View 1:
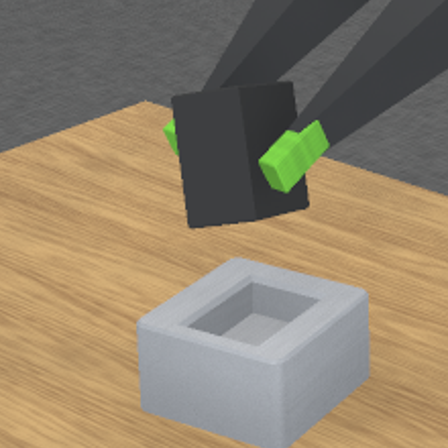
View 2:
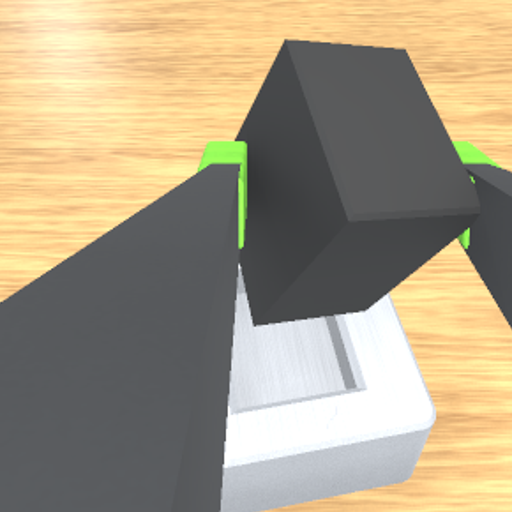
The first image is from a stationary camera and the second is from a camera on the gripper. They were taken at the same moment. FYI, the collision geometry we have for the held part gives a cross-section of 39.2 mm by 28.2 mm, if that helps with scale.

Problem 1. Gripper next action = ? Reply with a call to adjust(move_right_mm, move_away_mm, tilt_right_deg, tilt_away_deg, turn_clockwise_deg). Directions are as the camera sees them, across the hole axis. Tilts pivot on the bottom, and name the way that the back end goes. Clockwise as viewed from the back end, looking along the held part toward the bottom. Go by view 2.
adjust(-0.8, 0.4, -20, 10, 6)
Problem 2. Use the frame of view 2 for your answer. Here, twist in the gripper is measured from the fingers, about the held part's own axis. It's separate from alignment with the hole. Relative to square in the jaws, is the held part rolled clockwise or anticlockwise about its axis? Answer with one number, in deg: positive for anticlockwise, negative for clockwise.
14
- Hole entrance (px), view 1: (254, 308)
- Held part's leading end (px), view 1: (250, 218)
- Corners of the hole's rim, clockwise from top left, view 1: (184, 323), (251, 277), (320, 294), (256, 343)
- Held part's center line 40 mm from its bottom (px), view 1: (235, 109)
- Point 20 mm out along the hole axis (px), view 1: (252, 259)
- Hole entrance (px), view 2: (282, 320)
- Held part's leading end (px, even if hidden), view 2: (288, 240)
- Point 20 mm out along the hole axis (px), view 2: (283, 278)
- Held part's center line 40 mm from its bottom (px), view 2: (363, 144)
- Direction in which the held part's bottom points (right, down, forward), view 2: [-0.33, 0.60, 0.73]
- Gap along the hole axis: 36 mm
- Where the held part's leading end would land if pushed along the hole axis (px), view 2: (284, 322)
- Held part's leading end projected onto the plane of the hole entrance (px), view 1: (253, 307)
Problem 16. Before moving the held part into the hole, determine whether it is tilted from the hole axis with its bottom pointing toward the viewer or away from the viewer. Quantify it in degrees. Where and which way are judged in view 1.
Toward, 21°
